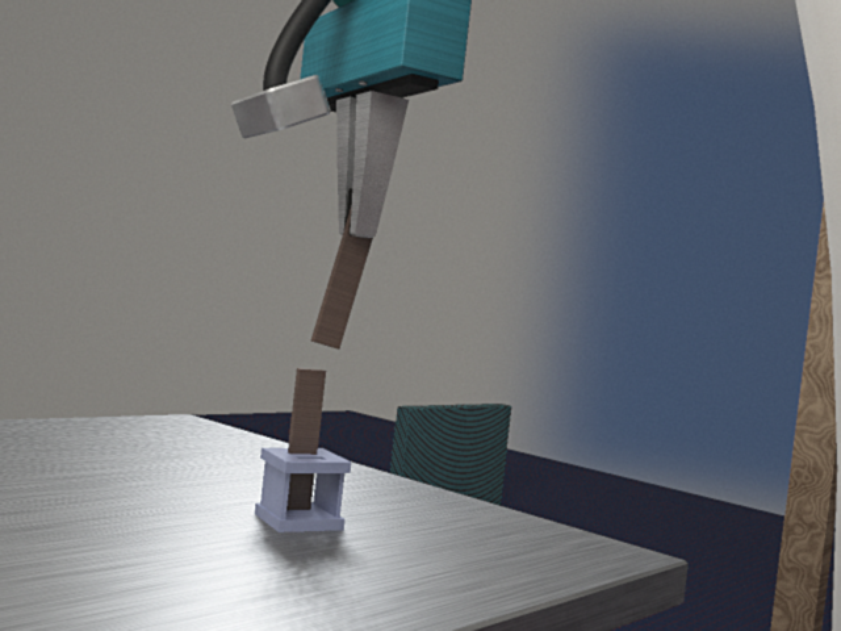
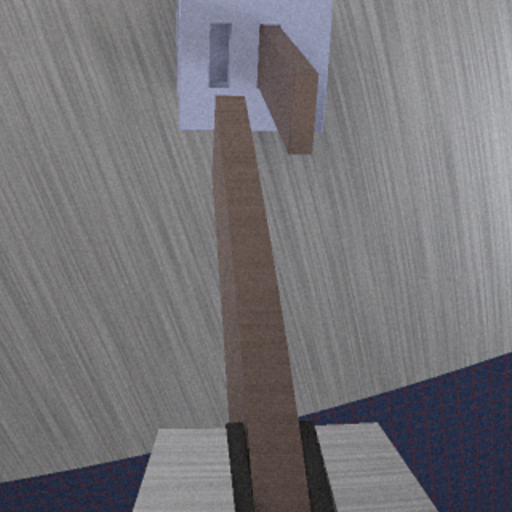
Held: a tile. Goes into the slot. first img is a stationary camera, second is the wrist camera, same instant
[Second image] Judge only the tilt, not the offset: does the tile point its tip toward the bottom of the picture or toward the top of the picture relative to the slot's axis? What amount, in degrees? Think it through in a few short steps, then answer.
Tip at (227, 138)
50 mm back along its center line: (250, 330)
If it were straight, that would be at (258, 271)
The difference has a component of 63.1 px toward the bottom of the picture
At about 6.4 px/mm, that's 63.1 / 6.4 = 9.9 mm
Its rear end leans asin(9.9 / 50) = 11° that way, so its tip points toward the top of the picture
Answer: up, 11 deg
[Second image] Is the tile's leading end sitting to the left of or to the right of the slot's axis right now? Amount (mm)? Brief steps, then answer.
Tip at (227, 138), slot at (220, 55)
Gap along the axis ≈ 72.8 mm
Pushed straight in, it lands at (207, 53)
Its miss has a component of 13.2 px left
Scale that way ≈ 3.45 px/mm
Offset = 13.2 / 3.45 = 3.8 mm
Answer: left, 3.8 mm
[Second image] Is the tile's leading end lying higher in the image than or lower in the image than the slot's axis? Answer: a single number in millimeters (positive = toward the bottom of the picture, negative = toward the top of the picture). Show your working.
Tip at (227, 138), slot at (220, 55)
Gap along the axis ≈ 72.8 mm
Pushed straight in, it lands at (207, 53)
Its miss has a component of 2.1 px toward the top of the picture
Scale that way ≈ 3.34 px/mm
Offset = 2.1 / 3.34 = 0.6 mm
Answer: -0.6
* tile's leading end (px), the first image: (325, 345)
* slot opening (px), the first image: (311, 458)
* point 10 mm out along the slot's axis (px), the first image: (312, 442)
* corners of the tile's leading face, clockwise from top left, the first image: (310, 341), (313, 342), (339, 349), (335, 348)
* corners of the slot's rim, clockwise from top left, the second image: (210, 23), (231, 23), (229, 88), (208, 87)
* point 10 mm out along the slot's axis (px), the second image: (222, 64)
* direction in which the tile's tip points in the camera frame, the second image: [0.01, -0.62, 0.79]
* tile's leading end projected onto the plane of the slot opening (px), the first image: (312, 459)
